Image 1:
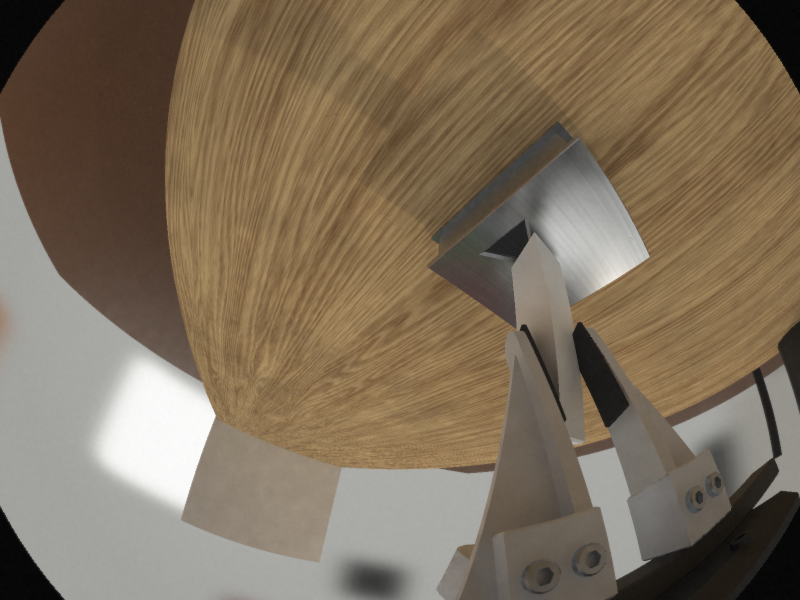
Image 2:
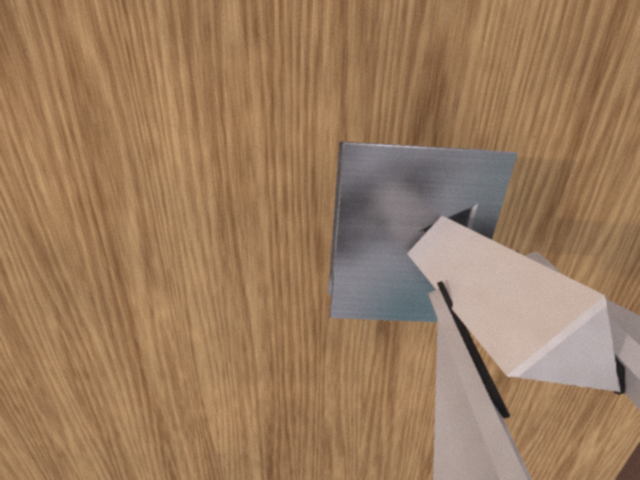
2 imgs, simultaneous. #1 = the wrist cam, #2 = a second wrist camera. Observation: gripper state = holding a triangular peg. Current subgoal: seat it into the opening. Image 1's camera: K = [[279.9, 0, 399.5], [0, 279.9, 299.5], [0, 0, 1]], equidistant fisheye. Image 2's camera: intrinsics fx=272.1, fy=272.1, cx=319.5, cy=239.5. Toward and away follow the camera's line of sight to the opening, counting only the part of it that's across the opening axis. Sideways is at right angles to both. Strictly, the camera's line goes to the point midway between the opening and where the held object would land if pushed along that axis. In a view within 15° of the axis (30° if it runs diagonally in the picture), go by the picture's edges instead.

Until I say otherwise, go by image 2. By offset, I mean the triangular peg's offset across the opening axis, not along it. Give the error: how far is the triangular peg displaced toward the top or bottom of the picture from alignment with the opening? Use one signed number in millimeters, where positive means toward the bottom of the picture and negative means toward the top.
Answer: +7 mm
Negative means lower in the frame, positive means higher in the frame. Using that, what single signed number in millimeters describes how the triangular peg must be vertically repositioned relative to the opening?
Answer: +7 mm
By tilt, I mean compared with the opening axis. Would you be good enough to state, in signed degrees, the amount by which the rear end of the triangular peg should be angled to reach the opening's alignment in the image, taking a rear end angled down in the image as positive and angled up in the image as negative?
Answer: +2°
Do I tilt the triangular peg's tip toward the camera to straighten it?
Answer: Yes.
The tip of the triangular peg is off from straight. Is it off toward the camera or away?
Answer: away
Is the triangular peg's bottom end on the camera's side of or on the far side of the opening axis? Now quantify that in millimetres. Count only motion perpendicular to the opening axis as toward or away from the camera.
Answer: 3 mm to the camera's side
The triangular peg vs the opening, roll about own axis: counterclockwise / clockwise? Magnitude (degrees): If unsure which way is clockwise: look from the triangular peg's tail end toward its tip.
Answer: 26 deg counterclockwise
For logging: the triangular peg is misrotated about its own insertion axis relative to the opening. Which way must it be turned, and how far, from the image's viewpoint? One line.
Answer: clockwise 26 degrees
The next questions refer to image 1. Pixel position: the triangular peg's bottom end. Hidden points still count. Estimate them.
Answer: (535,253)
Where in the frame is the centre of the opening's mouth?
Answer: (514,247)
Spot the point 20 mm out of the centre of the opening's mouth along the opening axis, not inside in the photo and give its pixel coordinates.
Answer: (522,289)
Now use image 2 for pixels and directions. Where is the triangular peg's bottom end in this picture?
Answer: (434,243)
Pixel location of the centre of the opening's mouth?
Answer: (452,232)
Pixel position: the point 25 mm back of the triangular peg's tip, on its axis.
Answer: (465,268)
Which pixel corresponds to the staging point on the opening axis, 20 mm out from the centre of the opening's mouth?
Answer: (483,254)
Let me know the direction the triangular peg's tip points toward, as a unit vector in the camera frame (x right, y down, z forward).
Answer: [0.04, -0.27, 0.96]
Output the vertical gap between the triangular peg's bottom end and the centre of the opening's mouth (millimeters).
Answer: 1
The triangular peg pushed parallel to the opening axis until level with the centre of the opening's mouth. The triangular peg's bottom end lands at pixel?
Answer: (432,241)
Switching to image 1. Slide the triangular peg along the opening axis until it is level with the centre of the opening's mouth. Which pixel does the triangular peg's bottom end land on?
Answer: (534,251)
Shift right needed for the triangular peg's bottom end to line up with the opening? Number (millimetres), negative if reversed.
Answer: -7
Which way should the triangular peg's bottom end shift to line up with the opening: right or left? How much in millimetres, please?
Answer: 7 mm left
